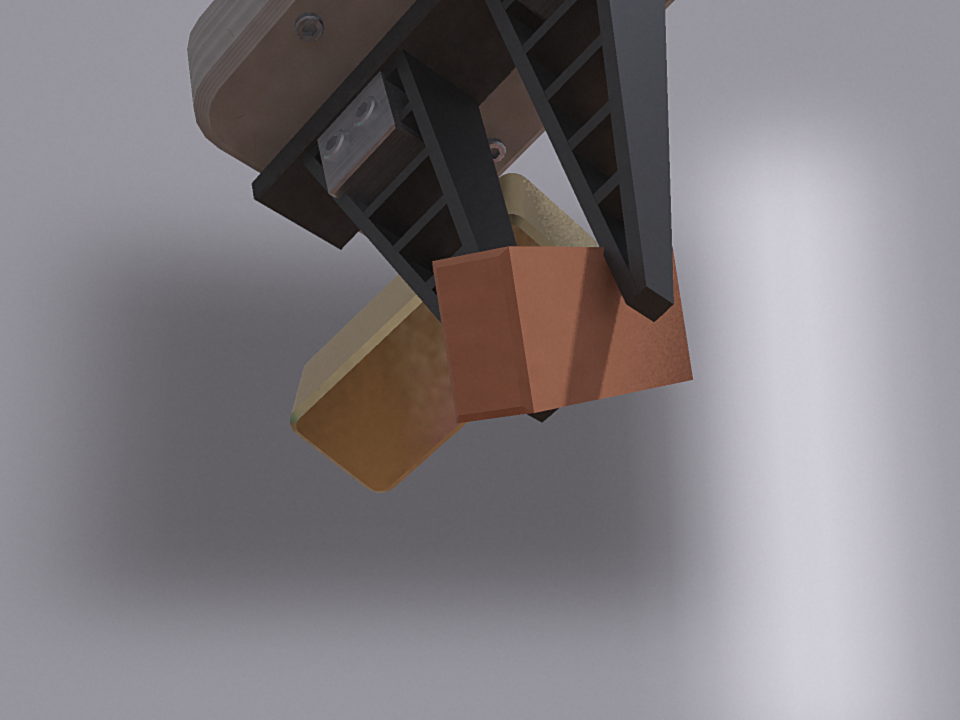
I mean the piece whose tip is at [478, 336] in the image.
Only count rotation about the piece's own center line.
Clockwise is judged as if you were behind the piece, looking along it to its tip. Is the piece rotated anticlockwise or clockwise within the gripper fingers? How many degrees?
Anticlockwise, 31°

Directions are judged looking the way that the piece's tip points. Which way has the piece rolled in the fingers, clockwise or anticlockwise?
Anticlockwise

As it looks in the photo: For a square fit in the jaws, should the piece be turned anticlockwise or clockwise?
Anticlockwise
